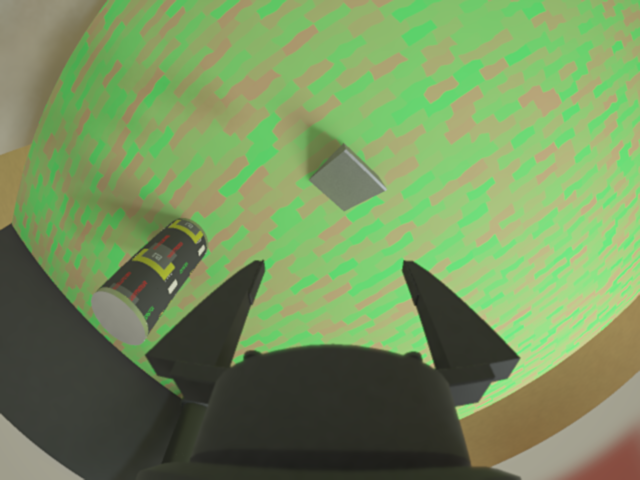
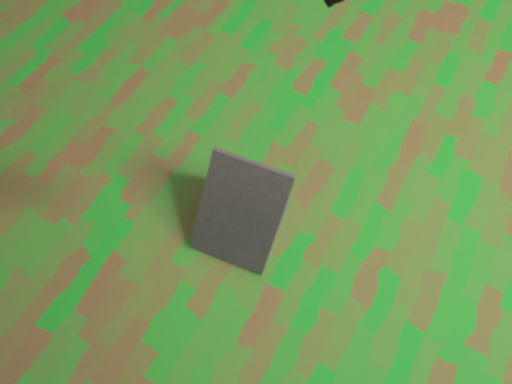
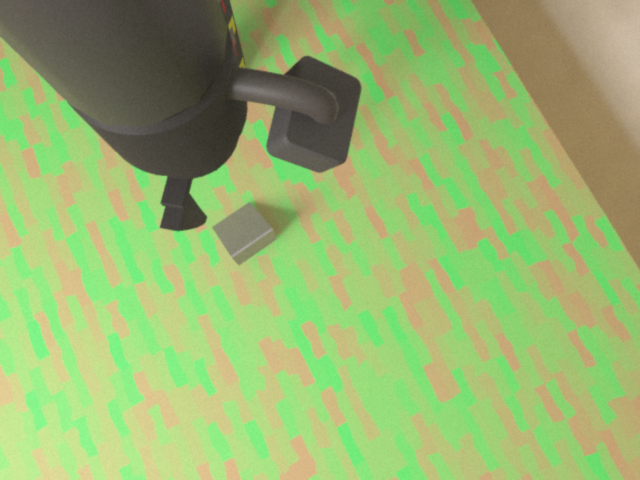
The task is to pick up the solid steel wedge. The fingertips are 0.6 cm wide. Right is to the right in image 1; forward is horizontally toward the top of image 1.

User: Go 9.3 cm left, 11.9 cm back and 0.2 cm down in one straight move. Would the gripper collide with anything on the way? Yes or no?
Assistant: No
